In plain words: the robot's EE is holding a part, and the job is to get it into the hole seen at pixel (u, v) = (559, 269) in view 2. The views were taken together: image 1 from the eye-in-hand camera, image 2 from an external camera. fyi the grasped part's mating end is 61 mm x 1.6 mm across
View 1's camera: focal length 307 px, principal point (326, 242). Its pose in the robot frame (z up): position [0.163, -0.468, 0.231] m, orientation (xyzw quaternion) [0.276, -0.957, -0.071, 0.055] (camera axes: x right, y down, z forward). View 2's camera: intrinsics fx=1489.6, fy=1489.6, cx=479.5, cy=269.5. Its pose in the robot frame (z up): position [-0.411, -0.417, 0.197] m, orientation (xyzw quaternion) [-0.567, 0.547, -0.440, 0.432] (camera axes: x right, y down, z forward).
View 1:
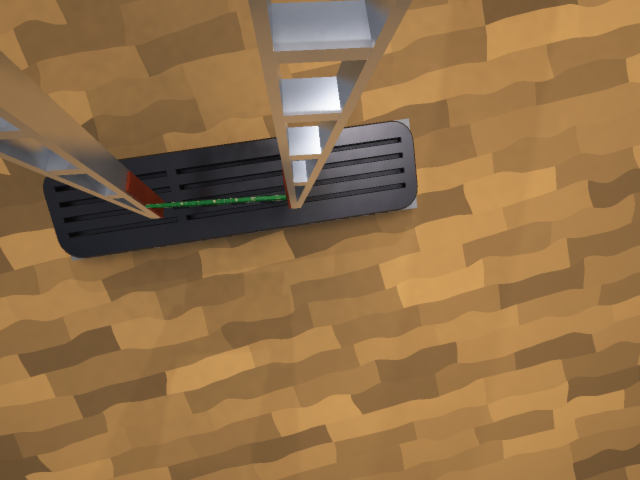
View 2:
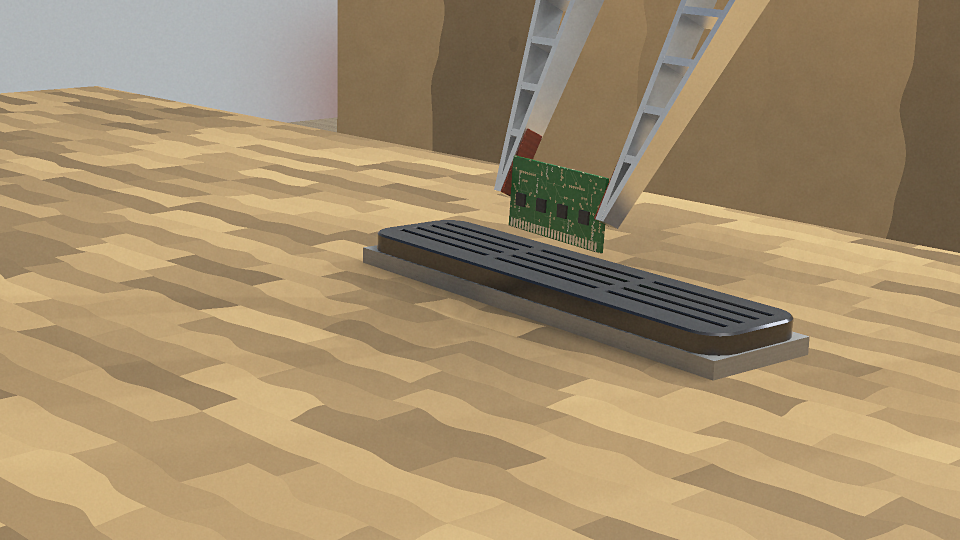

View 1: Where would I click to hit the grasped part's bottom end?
(233, 202)
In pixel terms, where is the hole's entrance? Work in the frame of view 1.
(237, 194)
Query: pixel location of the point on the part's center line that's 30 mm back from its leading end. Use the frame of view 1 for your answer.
(216, 201)
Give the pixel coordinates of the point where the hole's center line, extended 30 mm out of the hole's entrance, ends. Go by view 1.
(223, 195)
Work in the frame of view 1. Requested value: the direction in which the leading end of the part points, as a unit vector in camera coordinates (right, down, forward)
[-0.06, -0.12, 0.99]
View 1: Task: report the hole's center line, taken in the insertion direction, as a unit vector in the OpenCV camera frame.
[-0.07, -0.17, 0.98]
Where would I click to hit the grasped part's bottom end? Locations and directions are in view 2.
(553, 239)
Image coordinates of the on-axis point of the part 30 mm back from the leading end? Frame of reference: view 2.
(559, 167)
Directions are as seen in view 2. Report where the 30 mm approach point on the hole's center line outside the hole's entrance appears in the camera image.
(562, 198)
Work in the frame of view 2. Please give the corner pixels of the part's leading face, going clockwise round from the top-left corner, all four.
(509, 226), (512, 225), (601, 253), (598, 253)
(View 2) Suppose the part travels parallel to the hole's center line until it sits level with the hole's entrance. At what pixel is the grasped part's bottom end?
(552, 270)
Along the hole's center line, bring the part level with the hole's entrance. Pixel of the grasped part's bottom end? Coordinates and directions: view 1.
(238, 201)
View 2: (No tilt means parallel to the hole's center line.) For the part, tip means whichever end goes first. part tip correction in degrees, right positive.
2
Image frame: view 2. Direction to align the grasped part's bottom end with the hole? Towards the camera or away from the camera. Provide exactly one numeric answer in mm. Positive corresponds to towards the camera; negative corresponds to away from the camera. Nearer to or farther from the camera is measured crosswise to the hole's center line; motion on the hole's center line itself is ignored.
-2.6
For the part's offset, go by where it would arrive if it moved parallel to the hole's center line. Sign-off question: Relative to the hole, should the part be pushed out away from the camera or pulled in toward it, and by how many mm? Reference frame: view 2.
Out away from the camera, 2.6 mm
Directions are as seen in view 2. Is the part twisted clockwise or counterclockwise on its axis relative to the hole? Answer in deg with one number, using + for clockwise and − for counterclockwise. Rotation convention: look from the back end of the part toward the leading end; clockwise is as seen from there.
4
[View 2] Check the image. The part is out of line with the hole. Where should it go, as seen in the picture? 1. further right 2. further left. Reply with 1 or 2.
1
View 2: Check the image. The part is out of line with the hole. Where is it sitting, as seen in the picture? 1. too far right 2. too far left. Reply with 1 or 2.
2
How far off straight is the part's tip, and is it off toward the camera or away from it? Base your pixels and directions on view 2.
2°, toward the camera
